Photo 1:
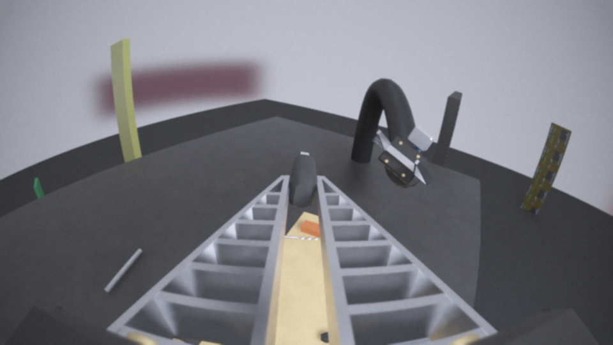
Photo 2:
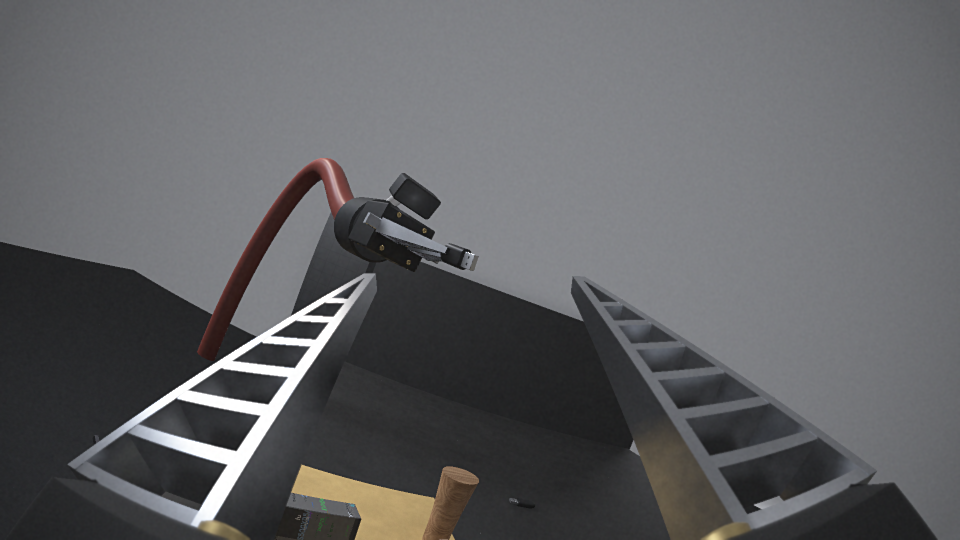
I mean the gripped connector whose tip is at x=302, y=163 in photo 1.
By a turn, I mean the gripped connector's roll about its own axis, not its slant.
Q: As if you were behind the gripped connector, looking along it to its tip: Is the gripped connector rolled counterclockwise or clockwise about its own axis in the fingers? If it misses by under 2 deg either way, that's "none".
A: Clockwise
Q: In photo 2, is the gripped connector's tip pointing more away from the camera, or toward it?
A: Toward
